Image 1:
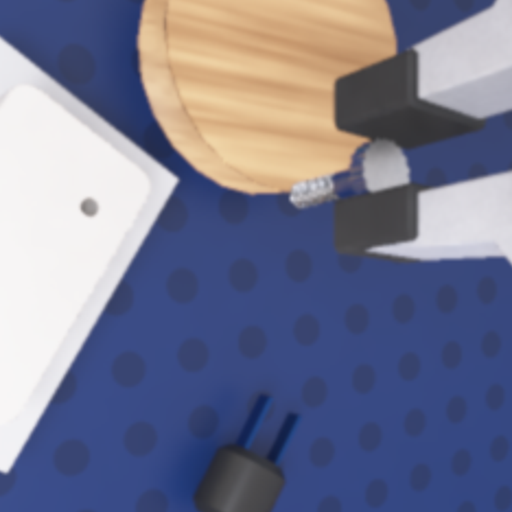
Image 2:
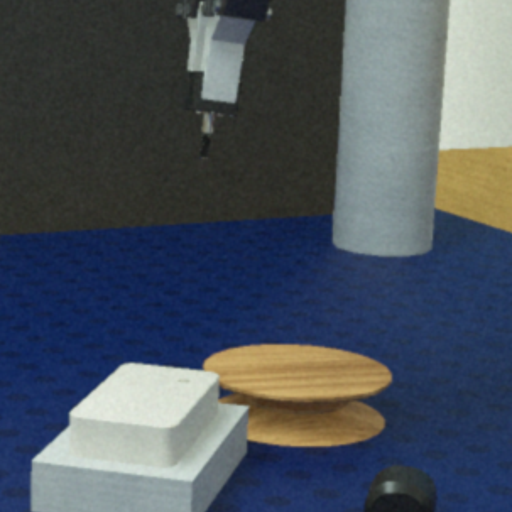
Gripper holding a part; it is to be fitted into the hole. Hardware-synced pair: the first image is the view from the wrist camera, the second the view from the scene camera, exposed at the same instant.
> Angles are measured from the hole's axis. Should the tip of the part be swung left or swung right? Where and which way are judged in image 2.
It should be swung right.
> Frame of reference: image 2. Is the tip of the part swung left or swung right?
It's swung left.
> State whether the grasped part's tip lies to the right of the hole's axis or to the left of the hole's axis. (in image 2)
right
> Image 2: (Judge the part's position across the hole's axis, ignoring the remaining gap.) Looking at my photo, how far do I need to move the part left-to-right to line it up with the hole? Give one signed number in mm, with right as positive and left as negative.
-3.9 mm
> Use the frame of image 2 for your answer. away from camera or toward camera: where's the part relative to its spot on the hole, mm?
toward camera, 3.2 mm
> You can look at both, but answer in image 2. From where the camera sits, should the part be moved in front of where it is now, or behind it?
behind
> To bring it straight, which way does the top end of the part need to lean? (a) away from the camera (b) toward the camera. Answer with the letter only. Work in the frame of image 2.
b
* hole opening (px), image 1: [89, 207]
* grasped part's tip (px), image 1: [299, 195]
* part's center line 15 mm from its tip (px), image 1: [368, 177]
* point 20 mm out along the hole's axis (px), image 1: [121, 200]
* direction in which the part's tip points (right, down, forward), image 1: [-0.66, 0.00, 0.75]
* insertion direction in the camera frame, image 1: [-0.56, -0.10, 0.82]
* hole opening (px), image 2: [184, 380]
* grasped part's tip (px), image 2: [203, 158]
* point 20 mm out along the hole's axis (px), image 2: [186, 330]
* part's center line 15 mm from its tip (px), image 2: [209, 116]
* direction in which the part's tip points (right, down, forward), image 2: [-0.13, 0.98, 0.13]
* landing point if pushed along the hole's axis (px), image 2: [194, 383]
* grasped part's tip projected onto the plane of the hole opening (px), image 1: [100, 225]
